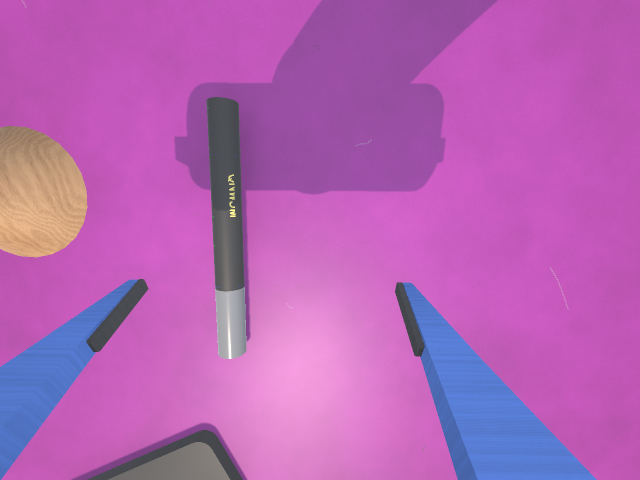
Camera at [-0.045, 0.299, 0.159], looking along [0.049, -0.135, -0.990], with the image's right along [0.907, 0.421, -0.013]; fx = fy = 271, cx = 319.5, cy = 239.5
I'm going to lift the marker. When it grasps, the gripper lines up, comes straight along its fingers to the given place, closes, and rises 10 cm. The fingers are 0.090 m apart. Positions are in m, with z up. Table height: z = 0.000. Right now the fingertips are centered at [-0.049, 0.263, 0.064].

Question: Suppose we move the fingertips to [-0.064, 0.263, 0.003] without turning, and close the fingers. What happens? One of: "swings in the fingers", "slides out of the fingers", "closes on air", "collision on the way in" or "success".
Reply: success

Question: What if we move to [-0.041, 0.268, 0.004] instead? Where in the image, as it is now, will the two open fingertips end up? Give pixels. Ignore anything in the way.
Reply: [229, 250] and [383, 252]

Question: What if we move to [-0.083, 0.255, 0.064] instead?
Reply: [50, 264] and [299, 267]
